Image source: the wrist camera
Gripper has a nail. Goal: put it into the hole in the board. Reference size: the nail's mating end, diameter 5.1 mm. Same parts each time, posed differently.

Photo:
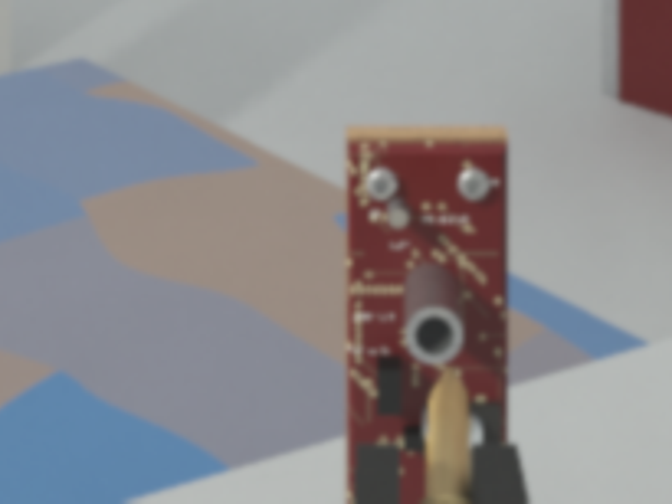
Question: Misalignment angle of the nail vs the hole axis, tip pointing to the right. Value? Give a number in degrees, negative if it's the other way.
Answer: 3.7

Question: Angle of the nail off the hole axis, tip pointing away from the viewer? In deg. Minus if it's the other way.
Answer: 2.4

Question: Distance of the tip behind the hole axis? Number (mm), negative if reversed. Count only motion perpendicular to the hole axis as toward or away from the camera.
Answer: 0.4

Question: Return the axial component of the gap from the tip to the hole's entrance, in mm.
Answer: 7.7

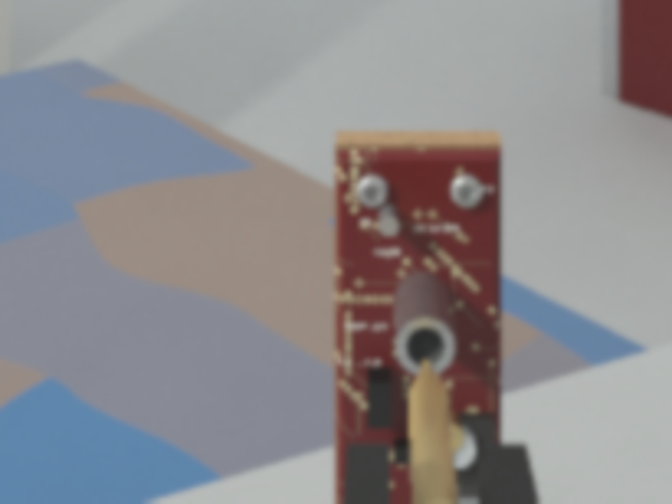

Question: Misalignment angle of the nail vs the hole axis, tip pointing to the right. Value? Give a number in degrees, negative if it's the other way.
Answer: 0.0

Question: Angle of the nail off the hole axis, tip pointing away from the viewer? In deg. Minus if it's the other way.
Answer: 0.0

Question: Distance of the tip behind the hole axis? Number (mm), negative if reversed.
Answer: 0.0

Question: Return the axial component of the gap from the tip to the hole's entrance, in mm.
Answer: 3.7

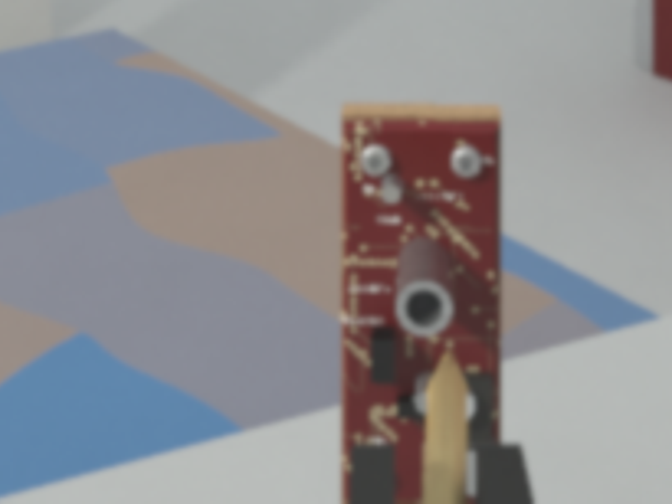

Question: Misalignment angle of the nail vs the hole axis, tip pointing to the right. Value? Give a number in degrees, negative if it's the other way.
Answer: 2.6

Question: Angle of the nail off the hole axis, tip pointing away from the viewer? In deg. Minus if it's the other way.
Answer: -1.8

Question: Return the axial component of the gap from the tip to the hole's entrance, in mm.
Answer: 10.9

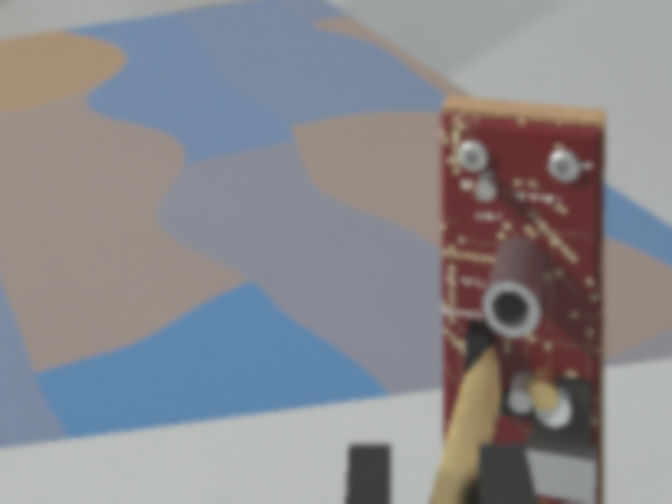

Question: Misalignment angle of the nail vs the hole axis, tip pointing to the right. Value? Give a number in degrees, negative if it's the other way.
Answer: 0.6

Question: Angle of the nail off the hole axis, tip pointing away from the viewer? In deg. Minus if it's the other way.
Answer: -2.3

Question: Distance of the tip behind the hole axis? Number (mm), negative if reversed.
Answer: -0.5

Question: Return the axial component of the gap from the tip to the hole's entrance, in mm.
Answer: 11.3
